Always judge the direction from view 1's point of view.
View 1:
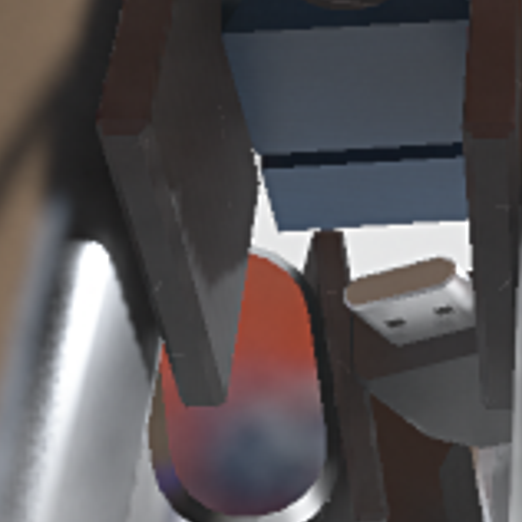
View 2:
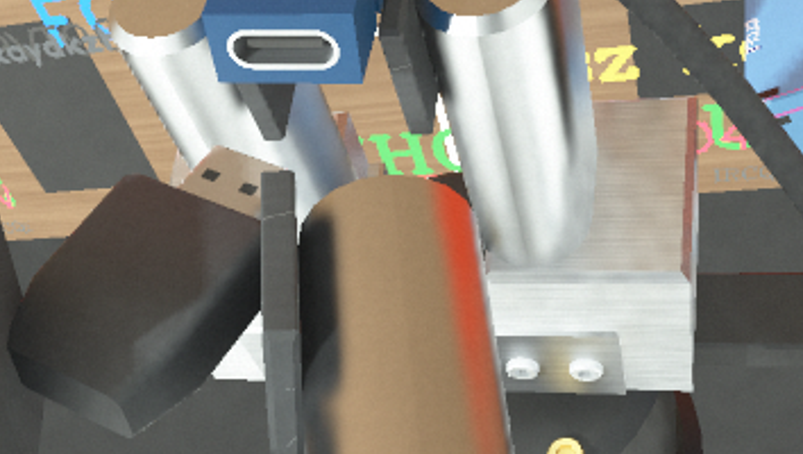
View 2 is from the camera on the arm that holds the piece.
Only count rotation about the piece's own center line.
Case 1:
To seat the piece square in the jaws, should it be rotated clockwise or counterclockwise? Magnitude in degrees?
8.1 degrees counterclockwise
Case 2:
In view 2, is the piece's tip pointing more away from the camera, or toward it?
away
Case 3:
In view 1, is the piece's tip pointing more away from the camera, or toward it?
toward
